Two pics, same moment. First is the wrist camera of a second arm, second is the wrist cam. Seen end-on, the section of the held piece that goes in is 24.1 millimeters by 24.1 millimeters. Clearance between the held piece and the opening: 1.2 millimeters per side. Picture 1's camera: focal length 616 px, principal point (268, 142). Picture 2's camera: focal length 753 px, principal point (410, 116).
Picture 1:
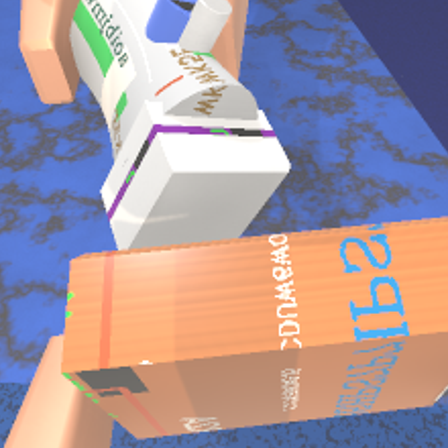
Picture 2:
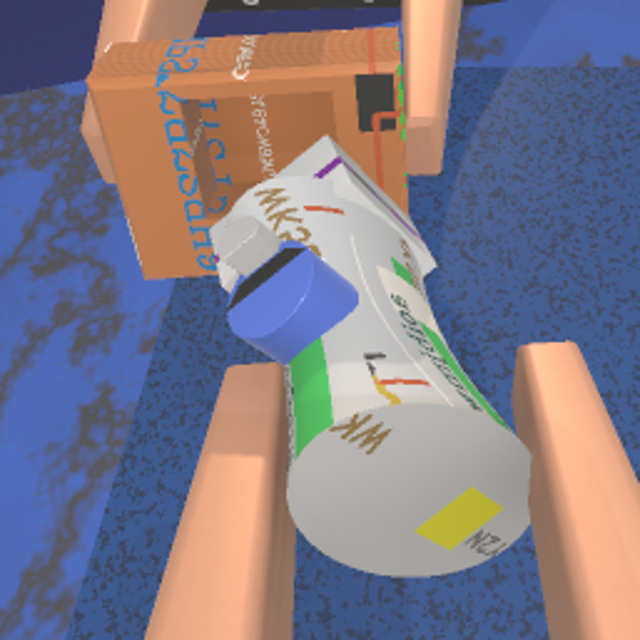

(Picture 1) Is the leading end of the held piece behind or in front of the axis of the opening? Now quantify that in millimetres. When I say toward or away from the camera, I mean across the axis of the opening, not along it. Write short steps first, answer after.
Picture 1: tip at (206, 213), opening at (265, 280)
Picture 2: tip at (312, 218), opening at (266, 158)
Let g be the gap along the axis, d the offset away from picture 1's camera, and s the offset to the right in picture 1
s ≈ -8.8 mm
In picture 1 it looks 12.6 mm out along the axis: 0.93 g - 0.37 d - 0.02 s = 12.6
In picture 2 it looks 8.6 mm out along the axis: 0.57 g + 0.78 d + 0.26 s = 8.6
Solving: g = 14.7 mm, d = 3.3 mm
=> behind, 3.3 mm
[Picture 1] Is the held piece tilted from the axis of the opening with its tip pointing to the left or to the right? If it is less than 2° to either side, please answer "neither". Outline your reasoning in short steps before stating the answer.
Tip at (206, 213)
50 mm back along its center line: (131, 29)
If it were straight, that would be at (197, 14)
The difference has a component of 66.3 px to the left
At about 4.57 px/mm, that's 66.3 / 4.57 = 14.5 mm
Its back end leans asin(14.5 / 50) = 17° that way, so its tip points to the right
=> right
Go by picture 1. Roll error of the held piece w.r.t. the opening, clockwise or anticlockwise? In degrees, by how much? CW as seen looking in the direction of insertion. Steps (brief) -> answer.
Across its tip, its midline runs from (147, 216) to (259, 210)
Matched to the opening, that would run from (144, 236) to (267, 190)
So it's rolled about 32° anticlockwise
=> anticlockwise, 32°
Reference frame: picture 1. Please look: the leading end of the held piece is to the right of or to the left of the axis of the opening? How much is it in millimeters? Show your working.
Tip at (206, 213), opening at (265, 280)
Gap along the axis ≈ 14.7 mm
Pushed straight in, it lands at (210, 293)
Its miss has a component of 55.0 px to the left
Scale that way ≈ 6.24 px/mm
Offset = 55.0 / 6.24 = 8.8 mm
=> left, 8.8 mm
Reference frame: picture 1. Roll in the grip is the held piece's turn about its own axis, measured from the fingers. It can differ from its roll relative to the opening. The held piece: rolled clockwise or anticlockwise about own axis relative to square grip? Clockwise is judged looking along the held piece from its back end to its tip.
anticlockwise
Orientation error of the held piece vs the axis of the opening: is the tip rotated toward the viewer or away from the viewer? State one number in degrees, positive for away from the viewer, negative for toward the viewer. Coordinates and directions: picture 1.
-1
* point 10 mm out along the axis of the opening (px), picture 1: (259, 224)
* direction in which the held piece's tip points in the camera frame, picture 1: [0.38, 0.75, -0.54]
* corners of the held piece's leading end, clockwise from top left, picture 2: (213, 225), (324, 135), (401, 212), (301, 292)
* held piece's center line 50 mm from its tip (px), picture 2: (417, 476)
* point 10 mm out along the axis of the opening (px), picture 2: (259, 191)
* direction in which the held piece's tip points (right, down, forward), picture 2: [-0.35, -0.48, 0.80]
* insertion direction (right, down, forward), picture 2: [-0.06, -0.51, 0.86]
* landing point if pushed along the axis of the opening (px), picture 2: (316, 168)
